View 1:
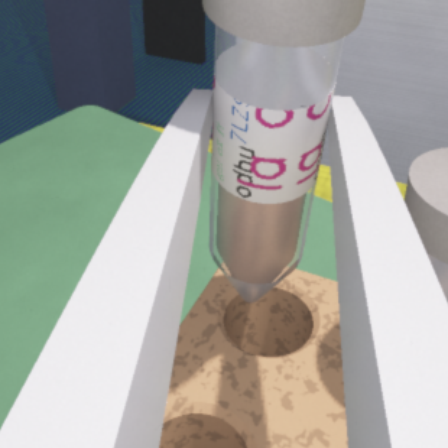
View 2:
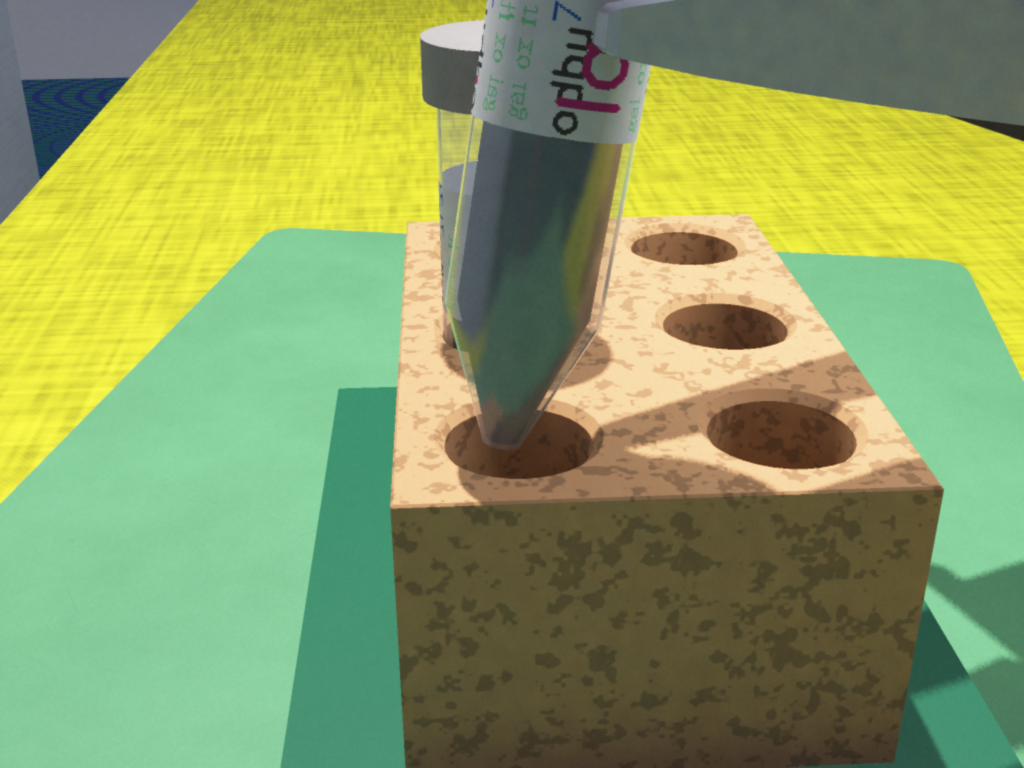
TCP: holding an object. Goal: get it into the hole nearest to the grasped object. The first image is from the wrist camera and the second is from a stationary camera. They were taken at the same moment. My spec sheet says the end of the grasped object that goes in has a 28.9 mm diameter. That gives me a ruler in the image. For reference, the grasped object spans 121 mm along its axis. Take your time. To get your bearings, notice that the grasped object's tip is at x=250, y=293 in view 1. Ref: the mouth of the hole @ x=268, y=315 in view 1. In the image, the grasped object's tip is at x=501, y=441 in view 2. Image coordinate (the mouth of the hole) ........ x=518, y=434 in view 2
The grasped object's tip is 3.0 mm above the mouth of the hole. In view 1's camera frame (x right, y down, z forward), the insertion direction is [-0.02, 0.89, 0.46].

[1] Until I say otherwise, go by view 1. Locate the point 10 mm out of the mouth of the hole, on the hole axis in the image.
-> x=269, y=292
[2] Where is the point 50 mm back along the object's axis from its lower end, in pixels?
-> x=262, y=188
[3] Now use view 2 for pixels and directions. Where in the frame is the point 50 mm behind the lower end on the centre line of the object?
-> x=544, y=182
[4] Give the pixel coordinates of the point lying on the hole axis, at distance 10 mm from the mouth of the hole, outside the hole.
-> x=518, y=389
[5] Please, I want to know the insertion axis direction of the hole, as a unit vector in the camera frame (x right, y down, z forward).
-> [0.00, 0.89, 0.45]
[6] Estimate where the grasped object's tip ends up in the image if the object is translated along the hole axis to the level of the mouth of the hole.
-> x=501, y=455
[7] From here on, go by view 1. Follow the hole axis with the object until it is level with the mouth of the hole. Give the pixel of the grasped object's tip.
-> x=250, y=299
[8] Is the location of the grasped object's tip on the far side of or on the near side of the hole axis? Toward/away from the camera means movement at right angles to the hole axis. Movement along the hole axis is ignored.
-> Far side
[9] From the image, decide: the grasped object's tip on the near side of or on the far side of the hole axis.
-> Far side
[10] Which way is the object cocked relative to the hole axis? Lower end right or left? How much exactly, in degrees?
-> Left, 3°
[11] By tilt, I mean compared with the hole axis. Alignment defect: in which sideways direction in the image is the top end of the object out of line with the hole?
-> Right
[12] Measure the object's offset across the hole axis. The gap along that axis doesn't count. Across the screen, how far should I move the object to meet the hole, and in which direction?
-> 6.2 mm to the right
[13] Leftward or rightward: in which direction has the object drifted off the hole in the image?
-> Leftward
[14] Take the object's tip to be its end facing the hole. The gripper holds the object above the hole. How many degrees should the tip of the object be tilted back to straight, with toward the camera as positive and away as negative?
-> +11°
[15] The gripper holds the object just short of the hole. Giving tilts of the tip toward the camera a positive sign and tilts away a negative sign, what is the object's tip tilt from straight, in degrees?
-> -11°
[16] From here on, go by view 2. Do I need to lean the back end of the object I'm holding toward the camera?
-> Yes.
